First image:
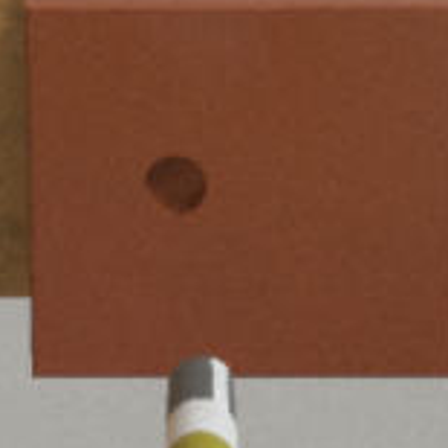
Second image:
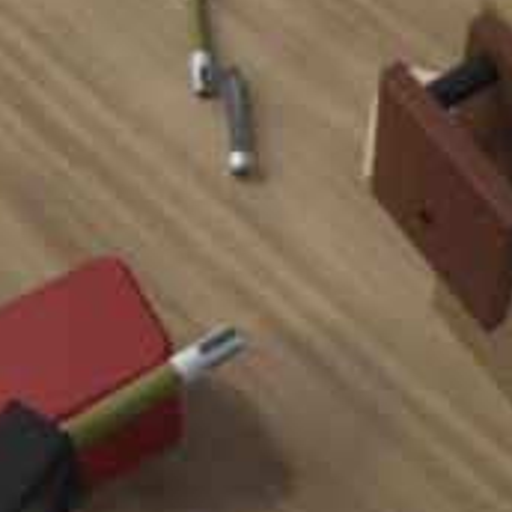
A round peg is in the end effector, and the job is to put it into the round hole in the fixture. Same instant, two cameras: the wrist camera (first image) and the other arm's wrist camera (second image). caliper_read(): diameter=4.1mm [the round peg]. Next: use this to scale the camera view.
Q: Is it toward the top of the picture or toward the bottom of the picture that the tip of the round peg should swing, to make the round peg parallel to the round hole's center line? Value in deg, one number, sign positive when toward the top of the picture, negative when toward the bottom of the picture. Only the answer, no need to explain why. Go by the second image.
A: 0
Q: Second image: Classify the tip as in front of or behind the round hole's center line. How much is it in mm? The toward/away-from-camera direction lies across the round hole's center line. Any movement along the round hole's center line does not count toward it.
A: in front, 1.8 mm
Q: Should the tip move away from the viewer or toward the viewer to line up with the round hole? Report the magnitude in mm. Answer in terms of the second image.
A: away, 1.8 mm
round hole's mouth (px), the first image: (175, 185)
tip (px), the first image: (200, 387)
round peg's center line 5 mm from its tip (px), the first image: (201, 425)
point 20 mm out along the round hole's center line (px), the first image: (173, 286)
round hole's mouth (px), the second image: (428, 221)
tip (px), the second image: (235, 336)
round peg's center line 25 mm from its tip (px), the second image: (83, 429)
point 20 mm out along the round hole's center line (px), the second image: (319, 288)
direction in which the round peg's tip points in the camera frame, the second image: [0.84, -0.45, 0.31]
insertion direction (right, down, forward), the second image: [0.84, -0.45, 0.31]
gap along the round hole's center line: 34.8 mm
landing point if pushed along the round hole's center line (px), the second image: (430, 218)
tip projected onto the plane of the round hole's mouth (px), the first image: (198, 191)
